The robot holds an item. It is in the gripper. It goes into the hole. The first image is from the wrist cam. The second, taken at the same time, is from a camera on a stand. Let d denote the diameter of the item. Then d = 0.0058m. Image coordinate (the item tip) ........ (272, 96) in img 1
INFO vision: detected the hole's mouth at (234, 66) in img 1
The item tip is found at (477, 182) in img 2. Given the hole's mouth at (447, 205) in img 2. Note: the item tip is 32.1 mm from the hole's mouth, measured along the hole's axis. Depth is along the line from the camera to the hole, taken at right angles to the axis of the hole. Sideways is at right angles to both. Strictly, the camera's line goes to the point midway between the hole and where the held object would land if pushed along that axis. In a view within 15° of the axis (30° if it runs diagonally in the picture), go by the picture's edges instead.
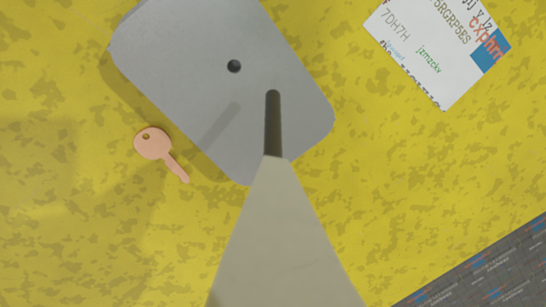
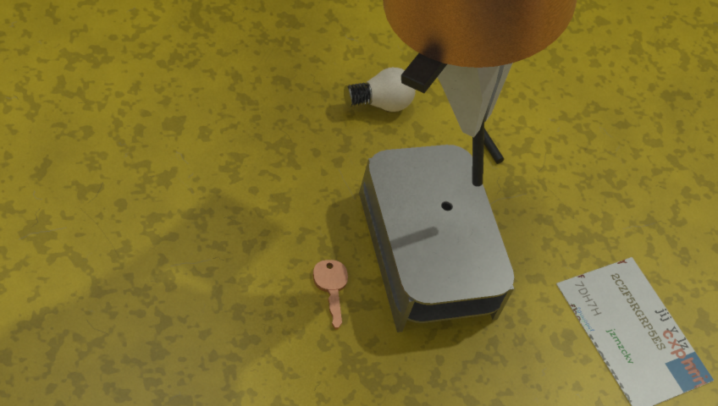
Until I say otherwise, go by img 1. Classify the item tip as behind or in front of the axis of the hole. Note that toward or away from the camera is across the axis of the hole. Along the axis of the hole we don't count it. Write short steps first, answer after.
Img 1: tip at (272, 96), hole at (234, 66)
Img 2: tip at (477, 182), hole at (447, 205)
Let g be the gap along the axis, d the offset away from img 1's camera, and s the offset to the right in img 1
s ≈ 8.6 mm
In img 1 it looks 15.6 mm out along the axis: 0.32 g + 0.94 d - 0.07 s = 15.6
In img 2 it looks 17.6 mm out along the axis: 0.61 g - 0.74 d + 0.29 s = 17.6
Solving: g = 32.3 mm, d = 6.2 mm
So: behind
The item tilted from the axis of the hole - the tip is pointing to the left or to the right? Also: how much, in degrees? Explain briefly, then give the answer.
Tip at (272, 96)
30 mm back along its center line: (272, 141)
If it were straight, that would be at (293, 131)
The difference has a component of 22.7 px to the left
At about 3.17 px/mm, that's 22.7 / 3.17 = 7.2 mm
Its rear end leans asin(7.2 / 30) = 14° that way, so its tip points to the right
So: 14° right
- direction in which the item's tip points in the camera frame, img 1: [0.00, -0.59, 0.80]
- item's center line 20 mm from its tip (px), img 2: (477, 159)
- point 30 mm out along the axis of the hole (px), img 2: (459, 173)
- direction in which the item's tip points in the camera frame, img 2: [0.08, 0.55, 0.83]
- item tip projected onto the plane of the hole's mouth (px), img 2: (463, 216)
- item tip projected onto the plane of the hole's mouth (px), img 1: (257, 69)
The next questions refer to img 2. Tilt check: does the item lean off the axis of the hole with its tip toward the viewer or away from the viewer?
away
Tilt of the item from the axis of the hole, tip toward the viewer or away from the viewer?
away
